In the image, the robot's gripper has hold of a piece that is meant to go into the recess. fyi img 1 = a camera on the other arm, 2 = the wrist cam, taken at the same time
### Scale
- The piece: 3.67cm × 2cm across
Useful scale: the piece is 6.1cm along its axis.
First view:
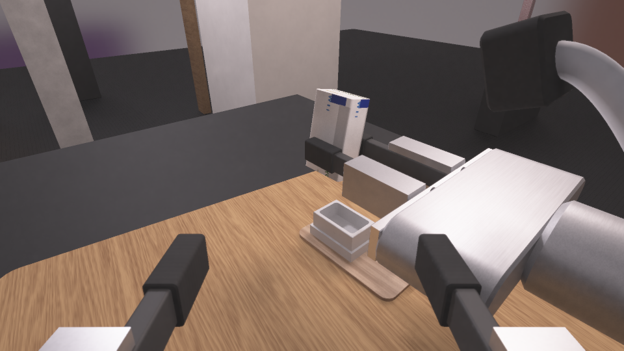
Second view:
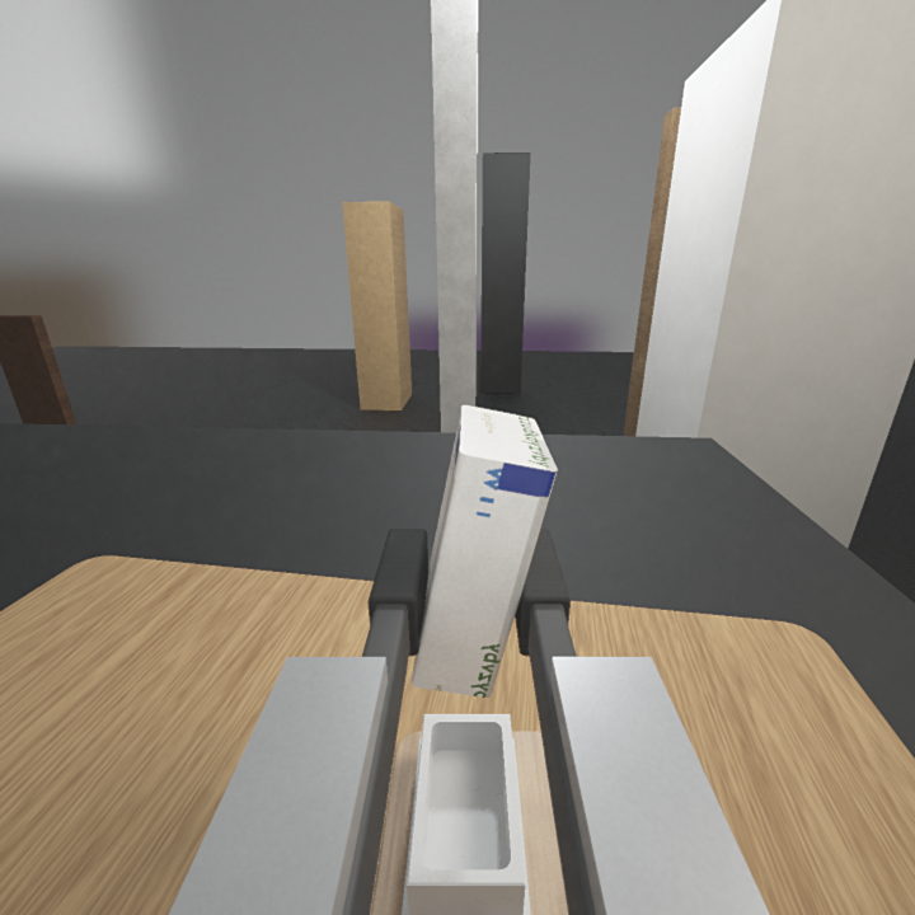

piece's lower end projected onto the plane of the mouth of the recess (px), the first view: (328, 210)
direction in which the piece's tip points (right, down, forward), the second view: [-0.20, 0.92, 0.34]
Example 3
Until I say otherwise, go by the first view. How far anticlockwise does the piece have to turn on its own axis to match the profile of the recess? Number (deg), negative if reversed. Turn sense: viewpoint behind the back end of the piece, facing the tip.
0
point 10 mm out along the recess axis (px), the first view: (344, 207)
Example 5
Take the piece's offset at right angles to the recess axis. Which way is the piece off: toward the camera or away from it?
Away from the camera, 7.5 mm.
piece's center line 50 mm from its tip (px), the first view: (340, 108)
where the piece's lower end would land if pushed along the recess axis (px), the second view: (455, 735)
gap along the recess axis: 38.5 mm
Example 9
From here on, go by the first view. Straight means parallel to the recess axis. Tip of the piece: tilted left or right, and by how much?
Left by 7°
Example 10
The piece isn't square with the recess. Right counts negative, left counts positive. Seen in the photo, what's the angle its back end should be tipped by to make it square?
7°
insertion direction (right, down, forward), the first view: [0.00, 0.86, 0.51]
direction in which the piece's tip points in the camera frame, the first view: [-0.14, 0.92, 0.37]
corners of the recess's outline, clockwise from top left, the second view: (432, 721), (501, 721), (512, 869), (420, 869)
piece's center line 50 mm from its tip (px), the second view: (492, 475)
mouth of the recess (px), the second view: (466, 785)
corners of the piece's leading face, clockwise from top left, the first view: (304, 165), (322, 162), (355, 177), (337, 182)
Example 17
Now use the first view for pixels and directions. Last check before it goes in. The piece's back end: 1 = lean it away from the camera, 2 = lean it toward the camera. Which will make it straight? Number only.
2
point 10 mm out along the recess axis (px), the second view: (466, 760)
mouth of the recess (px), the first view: (343, 216)
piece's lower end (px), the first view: (329, 171)
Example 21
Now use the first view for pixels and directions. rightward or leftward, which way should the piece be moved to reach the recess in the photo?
rightward
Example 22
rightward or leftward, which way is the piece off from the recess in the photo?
leftward
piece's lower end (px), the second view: (453, 637)
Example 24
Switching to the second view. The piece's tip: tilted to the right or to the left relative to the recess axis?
left
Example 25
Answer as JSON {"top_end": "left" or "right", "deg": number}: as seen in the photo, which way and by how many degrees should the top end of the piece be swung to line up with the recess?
{"top_end": "left", "deg": 12}
